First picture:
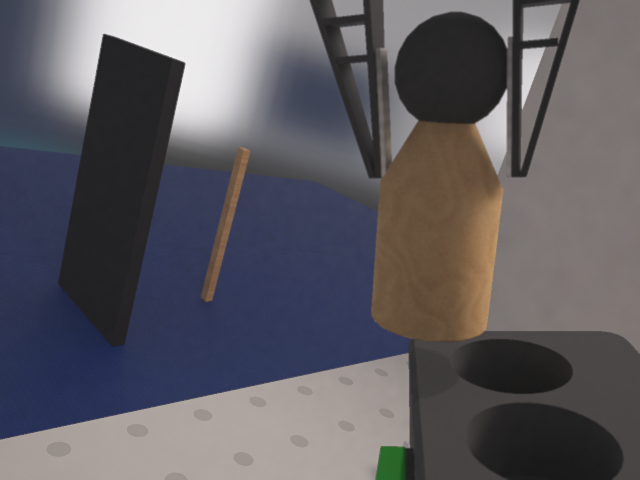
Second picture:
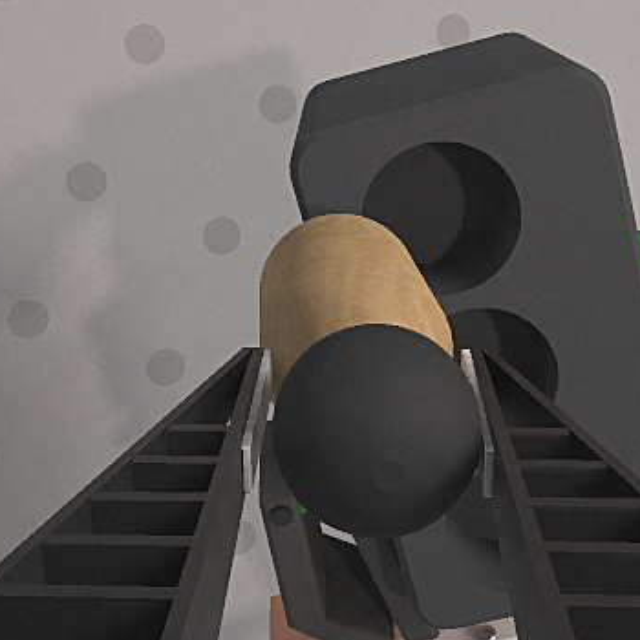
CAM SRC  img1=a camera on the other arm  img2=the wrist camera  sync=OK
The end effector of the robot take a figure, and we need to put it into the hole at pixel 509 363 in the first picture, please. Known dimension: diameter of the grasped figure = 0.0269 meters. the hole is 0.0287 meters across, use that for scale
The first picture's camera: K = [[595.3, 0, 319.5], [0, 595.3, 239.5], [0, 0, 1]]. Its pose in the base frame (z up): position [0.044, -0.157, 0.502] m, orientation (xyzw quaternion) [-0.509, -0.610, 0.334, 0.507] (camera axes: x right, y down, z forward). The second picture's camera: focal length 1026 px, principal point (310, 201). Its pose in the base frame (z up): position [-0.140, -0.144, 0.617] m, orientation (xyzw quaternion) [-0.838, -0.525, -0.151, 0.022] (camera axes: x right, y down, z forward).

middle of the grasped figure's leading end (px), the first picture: (428, 319)
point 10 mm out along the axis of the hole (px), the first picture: (511, 326)
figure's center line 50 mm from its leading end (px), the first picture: (448, 103)
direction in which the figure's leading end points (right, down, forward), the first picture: [-0.04, 0.97, 0.25]
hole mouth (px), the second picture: (441, 219)
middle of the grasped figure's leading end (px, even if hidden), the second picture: (338, 290)
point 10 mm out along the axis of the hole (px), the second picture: (446, 235)
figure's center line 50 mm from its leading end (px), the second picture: (370, 406)
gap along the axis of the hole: 13.5 mm
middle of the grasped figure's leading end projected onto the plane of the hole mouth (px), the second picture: (339, 266)
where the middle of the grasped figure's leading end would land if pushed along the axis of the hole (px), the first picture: (428, 370)

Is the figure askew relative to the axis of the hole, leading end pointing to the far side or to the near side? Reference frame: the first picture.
near side

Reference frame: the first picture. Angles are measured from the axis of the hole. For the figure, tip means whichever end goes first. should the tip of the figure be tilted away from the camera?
yes

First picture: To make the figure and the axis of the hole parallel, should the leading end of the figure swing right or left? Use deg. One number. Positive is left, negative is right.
-5

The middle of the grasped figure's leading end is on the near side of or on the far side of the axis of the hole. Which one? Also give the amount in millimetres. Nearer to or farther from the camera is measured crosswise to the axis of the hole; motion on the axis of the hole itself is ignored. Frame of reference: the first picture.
near side, 6.3 mm

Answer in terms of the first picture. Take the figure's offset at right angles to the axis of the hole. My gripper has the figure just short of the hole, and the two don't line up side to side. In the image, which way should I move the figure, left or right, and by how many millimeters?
Right, 19.3 mm
